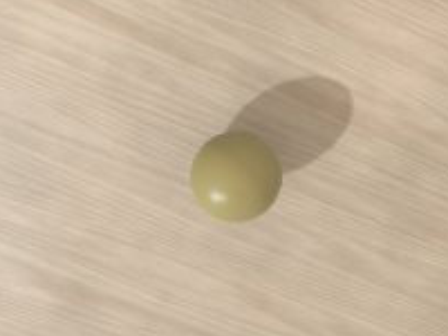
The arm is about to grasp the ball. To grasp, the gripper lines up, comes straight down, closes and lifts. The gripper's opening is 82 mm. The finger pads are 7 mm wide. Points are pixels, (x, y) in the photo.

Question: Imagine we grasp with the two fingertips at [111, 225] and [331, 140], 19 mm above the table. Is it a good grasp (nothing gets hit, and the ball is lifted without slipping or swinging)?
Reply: Yes
